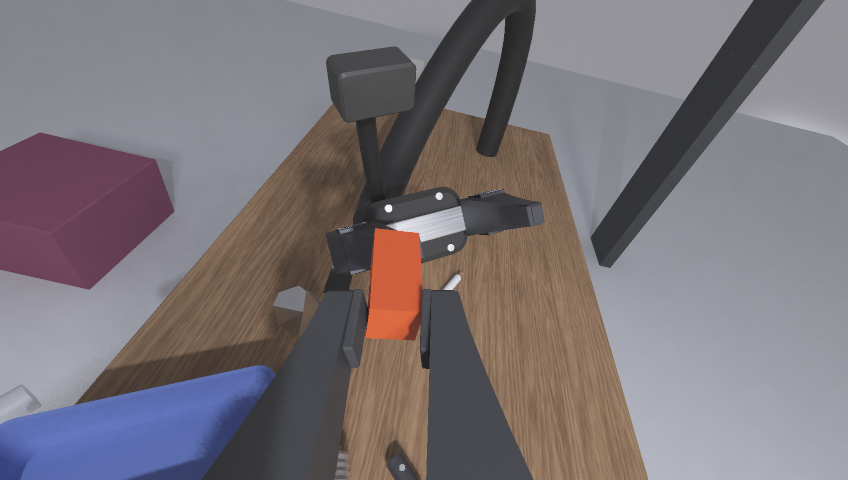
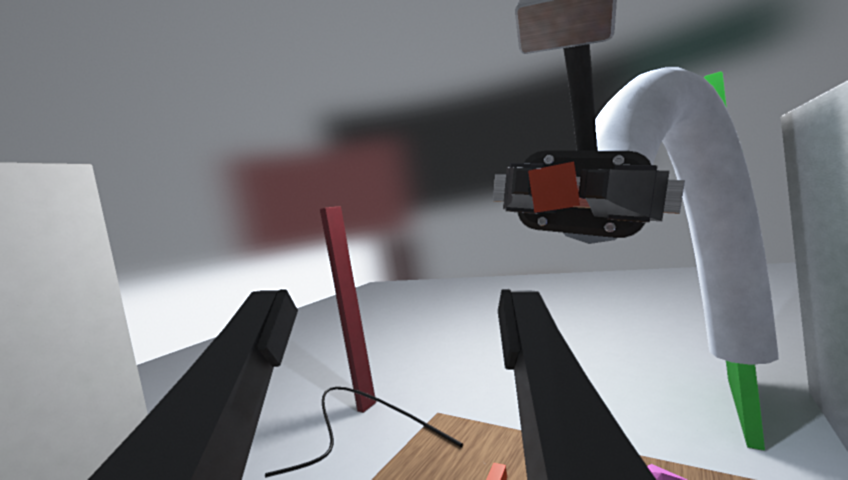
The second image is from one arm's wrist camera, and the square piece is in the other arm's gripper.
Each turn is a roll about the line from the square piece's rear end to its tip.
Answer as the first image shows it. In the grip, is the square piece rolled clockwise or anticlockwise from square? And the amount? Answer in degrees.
13 degrees clockwise
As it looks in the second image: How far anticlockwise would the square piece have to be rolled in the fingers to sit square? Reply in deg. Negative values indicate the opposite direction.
-13
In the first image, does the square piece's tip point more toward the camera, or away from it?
Away
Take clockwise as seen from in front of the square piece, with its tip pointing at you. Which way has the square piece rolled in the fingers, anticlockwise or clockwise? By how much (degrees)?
13 degrees anticlockwise
